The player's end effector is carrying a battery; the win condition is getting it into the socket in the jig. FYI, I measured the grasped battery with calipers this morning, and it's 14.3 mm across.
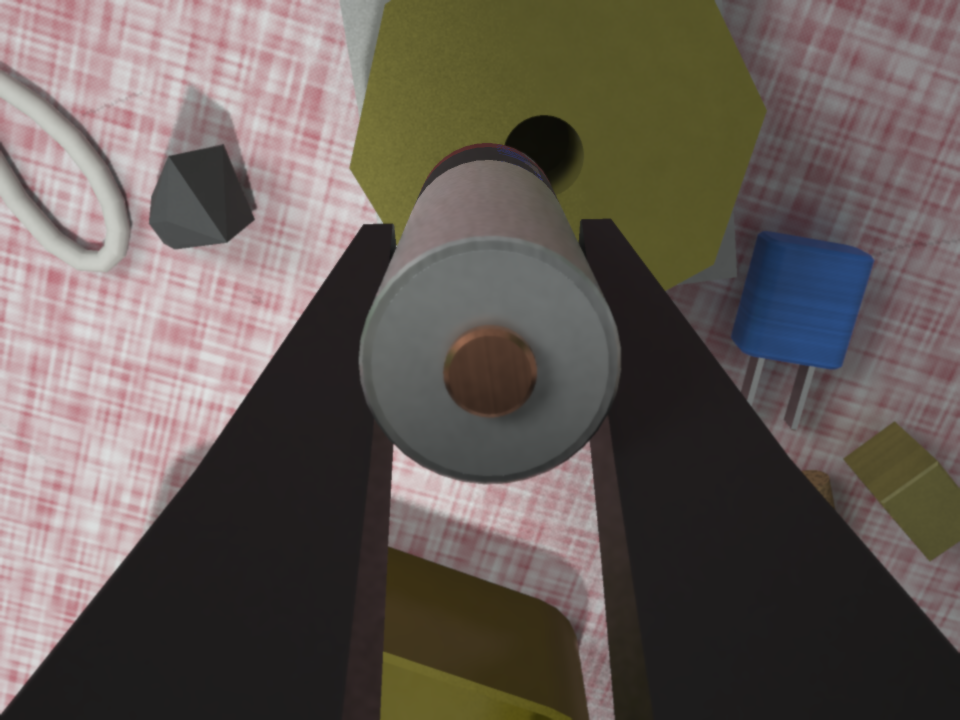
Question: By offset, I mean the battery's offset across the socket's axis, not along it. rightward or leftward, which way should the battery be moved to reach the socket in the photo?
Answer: rightward

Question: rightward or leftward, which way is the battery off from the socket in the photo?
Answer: leftward

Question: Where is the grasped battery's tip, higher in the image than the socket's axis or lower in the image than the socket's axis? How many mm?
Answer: higher, 3.4 mm

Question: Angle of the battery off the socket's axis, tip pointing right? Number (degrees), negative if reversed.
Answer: 0

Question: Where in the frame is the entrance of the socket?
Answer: [543, 156]

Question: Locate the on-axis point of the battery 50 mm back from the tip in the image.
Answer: [490, 367]

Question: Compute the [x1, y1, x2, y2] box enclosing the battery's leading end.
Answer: [417, 142, 555, 280]

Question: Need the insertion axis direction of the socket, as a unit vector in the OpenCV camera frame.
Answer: [0.00, -0.31, 0.95]

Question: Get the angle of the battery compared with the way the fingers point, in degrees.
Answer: 30°

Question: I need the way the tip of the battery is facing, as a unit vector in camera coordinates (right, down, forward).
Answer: [0.00, -0.31, 0.95]

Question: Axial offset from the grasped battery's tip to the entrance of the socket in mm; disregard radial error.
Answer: Can't tell exactly when looking along the axis: about 78 to 97 mm. A look from the side would settle it.

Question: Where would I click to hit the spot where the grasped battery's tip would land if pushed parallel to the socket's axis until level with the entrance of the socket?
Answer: [485, 138]

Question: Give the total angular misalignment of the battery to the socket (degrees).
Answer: 0°
